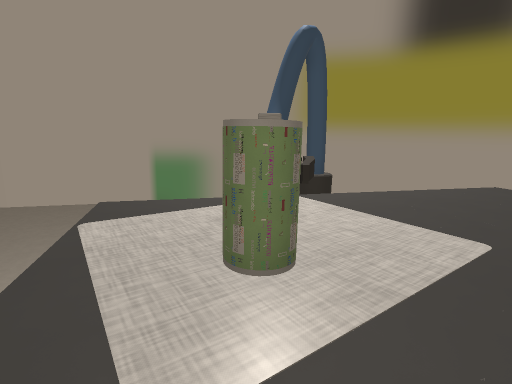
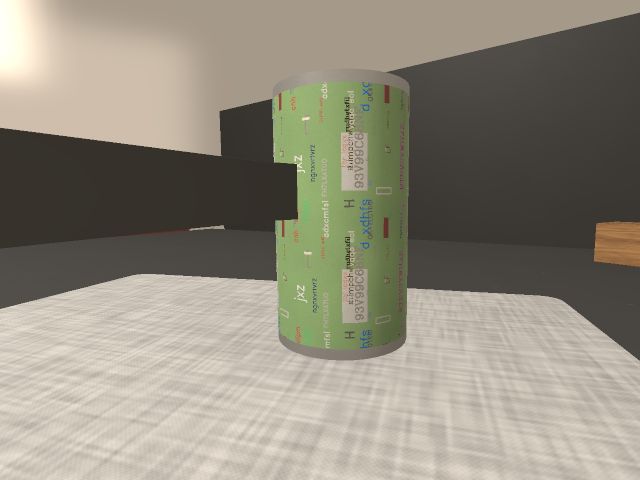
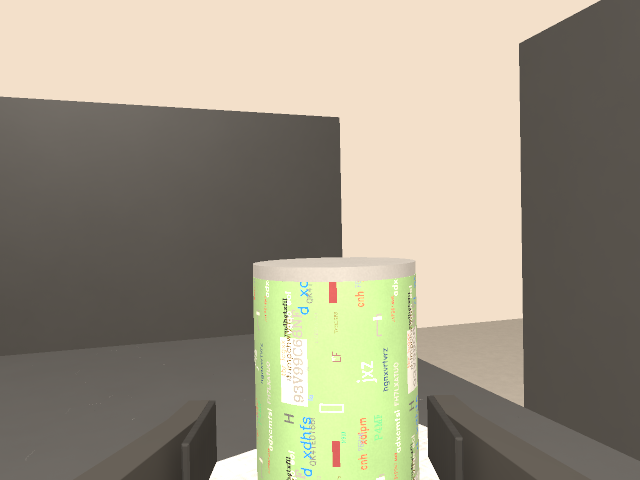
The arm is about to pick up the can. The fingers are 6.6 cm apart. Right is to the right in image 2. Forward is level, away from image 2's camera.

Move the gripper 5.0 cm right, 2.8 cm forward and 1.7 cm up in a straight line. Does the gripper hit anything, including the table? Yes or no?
Yes
